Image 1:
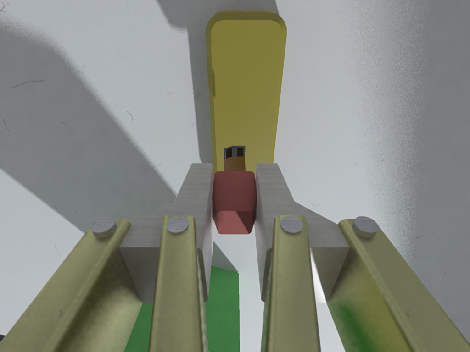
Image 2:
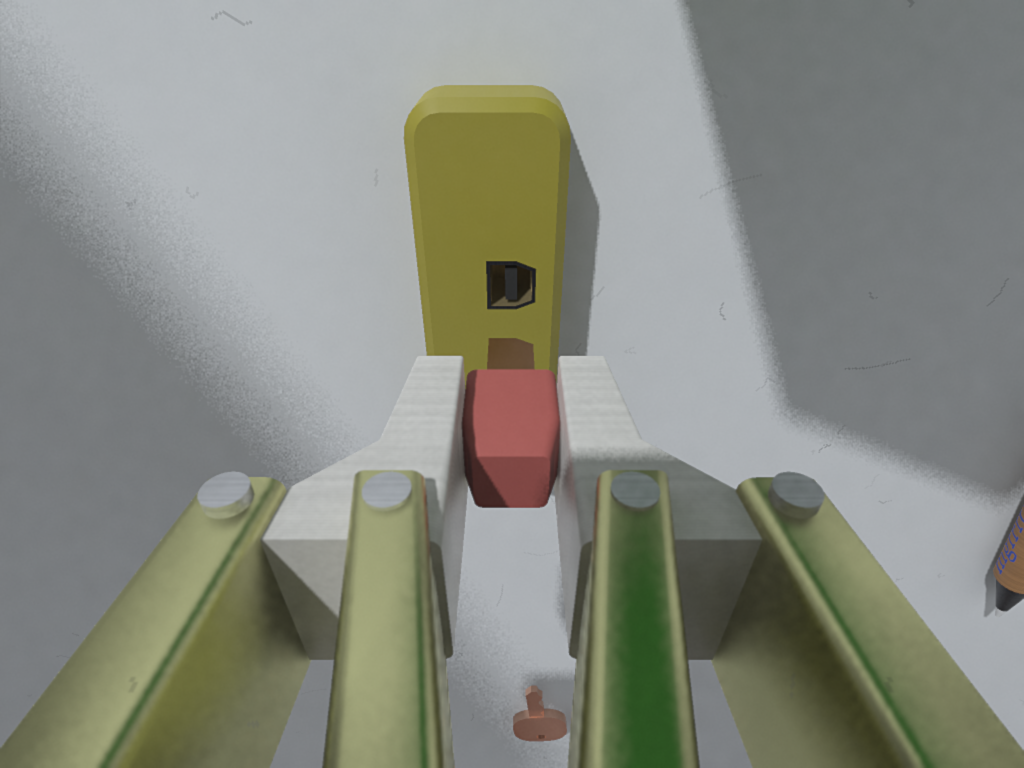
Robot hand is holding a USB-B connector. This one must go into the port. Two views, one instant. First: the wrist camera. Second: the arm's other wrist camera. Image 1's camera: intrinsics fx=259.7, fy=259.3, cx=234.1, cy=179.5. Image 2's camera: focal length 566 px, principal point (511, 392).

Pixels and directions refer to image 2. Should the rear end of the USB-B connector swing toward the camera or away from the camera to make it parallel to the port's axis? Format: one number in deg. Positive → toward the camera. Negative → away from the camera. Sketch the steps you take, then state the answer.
Tip at (511, 357)
20 mm back along its center line: (511, 436)
If it were straight, that would be at (511, 436)
The difference has a component of 0.0 px away from the camera
At about 5.41 px/mm, that's 0.0 / 5.41 = 0.0 mm
Its rear end leans asin(0.0 / 20) = 0° that way
=> 0

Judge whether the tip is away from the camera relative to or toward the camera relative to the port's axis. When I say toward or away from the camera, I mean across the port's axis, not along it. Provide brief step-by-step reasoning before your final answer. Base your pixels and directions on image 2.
Image 2: tip at (511, 357), port at (511, 285)
Image 1: tip at (234, 165), port at (234, 155)
Let g be the gap along the axis, d the offset away from image 2's camera, and s the offset to the right in image 2
s ≈ 0.0 mm
In image 2 it looks 11.8 mm out along the axis: 0.44 g + 0.9 d = 11.8
In image 1 it looks 3.6 mm out along the axis: 0.52 g - 0.85 d = 3.6
Solving: g = 15.8 mm, d = 5.4 mm
=> away

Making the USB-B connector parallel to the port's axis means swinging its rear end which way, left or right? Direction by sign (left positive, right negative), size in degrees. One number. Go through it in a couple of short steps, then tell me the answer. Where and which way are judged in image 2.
Tip at (511, 357)
20 mm back along its center line: (511, 436)
If it were straight, that would be at (511, 436)
The difference has a component of 0.0 px left
At about 7.17 px/mm, that's 0.0 / 7.17 = 0.0 mm
Its rear end leans asin(0.0 / 20) = 0° that way
=> 0

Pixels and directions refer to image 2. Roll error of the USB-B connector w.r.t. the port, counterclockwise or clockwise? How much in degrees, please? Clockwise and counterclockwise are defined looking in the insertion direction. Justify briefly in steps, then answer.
Across its tip, its midline runs from (489, 357) to (532, 357)
Matched to the port, that would run from (489, 357) to (532, 357)
So it's rolled about 0°
=> 0°

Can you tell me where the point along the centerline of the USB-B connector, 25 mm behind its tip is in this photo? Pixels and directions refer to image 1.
(234, 213)

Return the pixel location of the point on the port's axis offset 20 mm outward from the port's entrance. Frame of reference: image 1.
(234, 184)

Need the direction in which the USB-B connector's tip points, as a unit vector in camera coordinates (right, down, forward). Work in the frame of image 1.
[0.00, -0.60, 0.80]

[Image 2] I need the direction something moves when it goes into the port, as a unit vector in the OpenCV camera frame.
[0.00, -0.60, 0.80]

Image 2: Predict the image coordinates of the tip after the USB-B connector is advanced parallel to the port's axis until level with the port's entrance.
(511, 312)

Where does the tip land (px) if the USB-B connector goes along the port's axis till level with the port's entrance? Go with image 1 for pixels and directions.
(234, 144)
